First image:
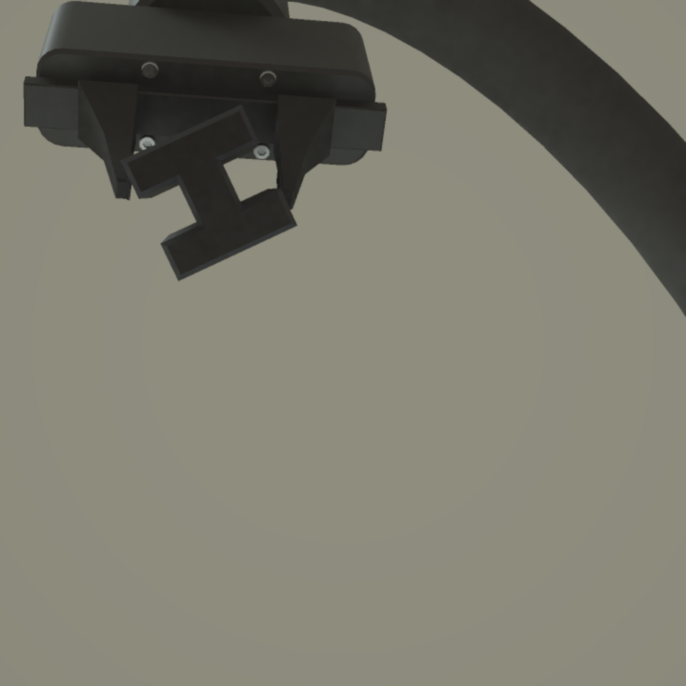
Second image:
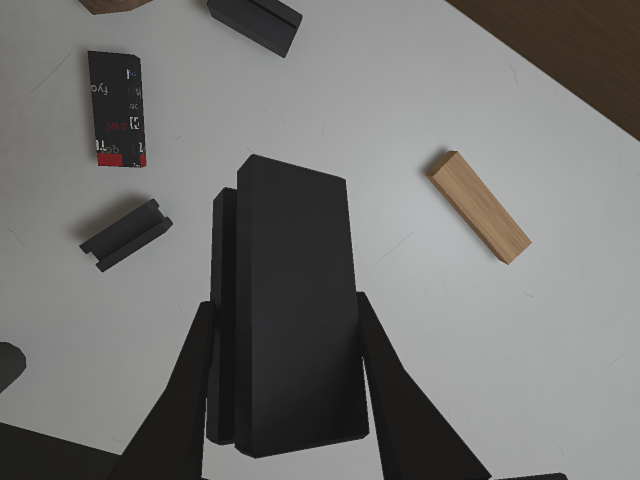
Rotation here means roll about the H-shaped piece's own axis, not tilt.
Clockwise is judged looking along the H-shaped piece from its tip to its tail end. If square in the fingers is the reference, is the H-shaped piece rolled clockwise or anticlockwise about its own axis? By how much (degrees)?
28° anticlockwise
